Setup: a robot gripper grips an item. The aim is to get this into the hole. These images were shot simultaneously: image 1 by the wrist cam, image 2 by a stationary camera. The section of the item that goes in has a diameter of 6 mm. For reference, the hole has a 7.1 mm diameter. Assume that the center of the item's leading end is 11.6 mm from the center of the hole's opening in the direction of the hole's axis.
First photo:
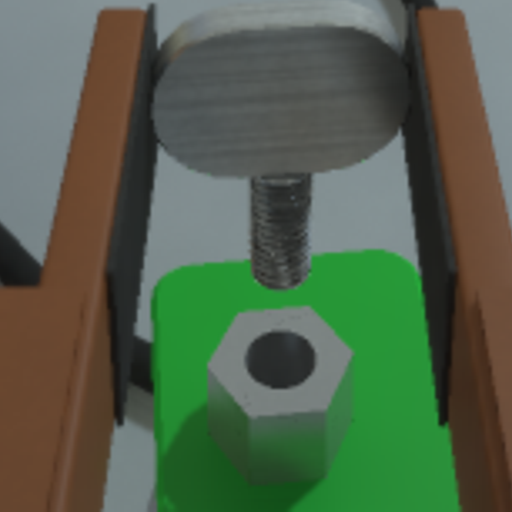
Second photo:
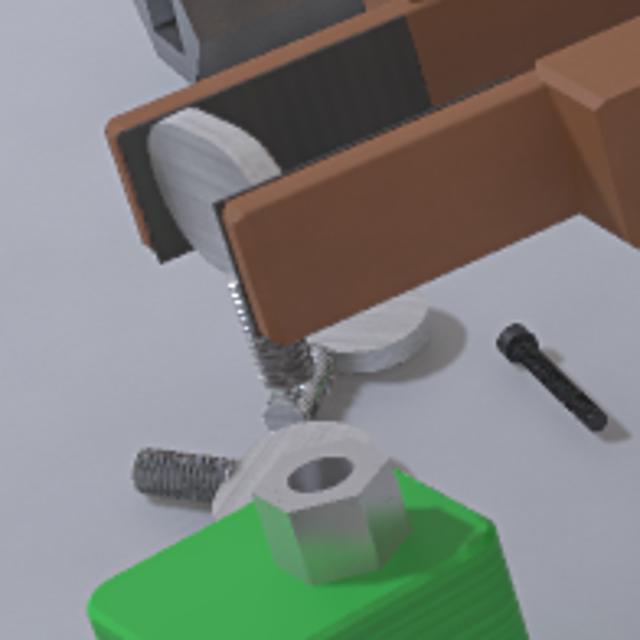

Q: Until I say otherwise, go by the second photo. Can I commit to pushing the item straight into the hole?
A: Yes. It's lined up and straight, so guide it straight in.
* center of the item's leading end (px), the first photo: [280, 269]
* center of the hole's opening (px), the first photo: [280, 359]
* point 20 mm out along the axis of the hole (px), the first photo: [280, 199]
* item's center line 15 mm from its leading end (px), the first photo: [280, 143]
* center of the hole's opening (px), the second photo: [320, 474]
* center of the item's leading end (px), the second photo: [289, 379]
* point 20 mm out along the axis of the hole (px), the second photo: [265, 308]
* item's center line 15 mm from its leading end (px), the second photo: [247, 251]
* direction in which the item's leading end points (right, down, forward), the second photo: [0.15, 0.82, 0.55]
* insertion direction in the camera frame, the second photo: [0.15, 0.82, 0.55]
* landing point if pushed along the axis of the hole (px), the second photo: [320, 474]
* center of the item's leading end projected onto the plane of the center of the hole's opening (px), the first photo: [280, 359]
